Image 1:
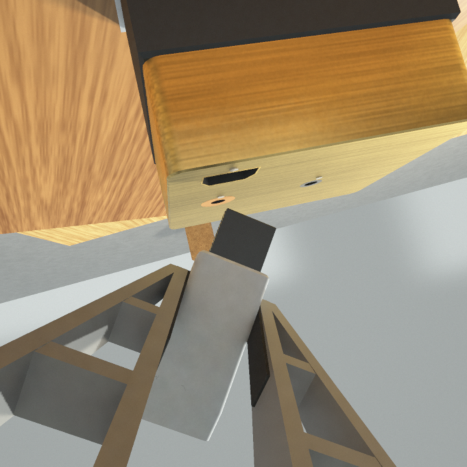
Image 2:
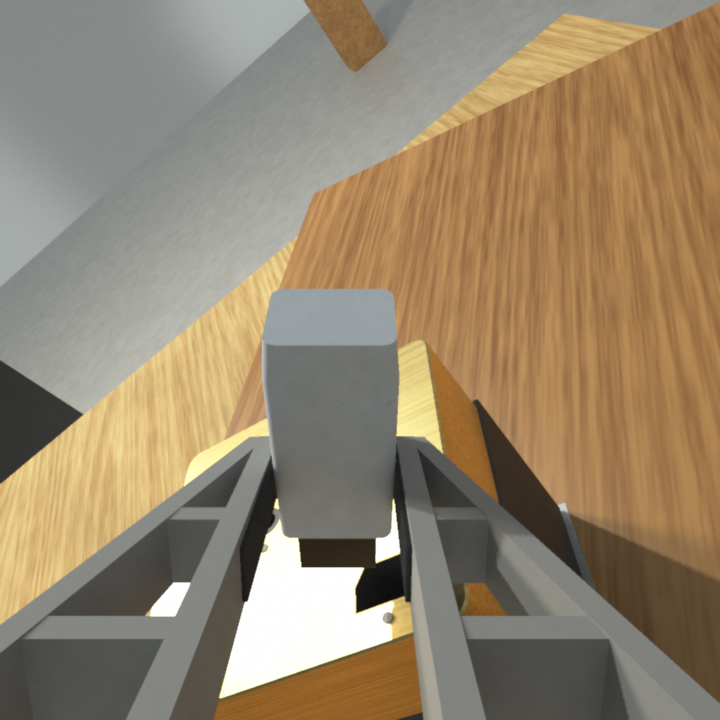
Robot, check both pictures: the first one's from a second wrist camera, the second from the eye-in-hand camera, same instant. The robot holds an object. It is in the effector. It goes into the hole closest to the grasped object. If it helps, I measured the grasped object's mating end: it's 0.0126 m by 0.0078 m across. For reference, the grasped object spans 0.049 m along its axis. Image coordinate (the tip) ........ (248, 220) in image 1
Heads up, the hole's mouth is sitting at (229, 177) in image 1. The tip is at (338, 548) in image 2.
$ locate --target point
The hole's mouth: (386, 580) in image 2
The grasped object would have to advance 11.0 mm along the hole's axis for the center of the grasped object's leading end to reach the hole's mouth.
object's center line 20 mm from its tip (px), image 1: (219, 298)
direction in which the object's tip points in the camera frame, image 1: [0.35, -0.92, 0.18]
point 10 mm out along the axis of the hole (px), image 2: (354, 553)
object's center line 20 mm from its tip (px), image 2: (336, 470)
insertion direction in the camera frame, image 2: [0.56, 0.64, 0.53]
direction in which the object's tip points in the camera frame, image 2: [0.00, 0.78, 0.62]
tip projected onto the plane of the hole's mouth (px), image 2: (373, 577)
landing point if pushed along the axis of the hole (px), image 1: (238, 177)

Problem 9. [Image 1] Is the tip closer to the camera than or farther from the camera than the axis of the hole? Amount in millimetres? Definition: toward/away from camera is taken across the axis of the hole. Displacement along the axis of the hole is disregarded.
2.0 mm farther

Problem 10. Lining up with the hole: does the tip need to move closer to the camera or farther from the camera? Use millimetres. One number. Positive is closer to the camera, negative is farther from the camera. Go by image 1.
2.0

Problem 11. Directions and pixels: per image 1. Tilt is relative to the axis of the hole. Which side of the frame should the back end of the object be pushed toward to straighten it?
Right

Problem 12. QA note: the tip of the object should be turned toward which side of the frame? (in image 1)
Left

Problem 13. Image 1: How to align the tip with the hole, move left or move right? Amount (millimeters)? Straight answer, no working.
2.2 mm left

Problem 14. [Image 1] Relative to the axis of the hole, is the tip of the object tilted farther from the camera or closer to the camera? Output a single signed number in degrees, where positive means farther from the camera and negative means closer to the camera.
7
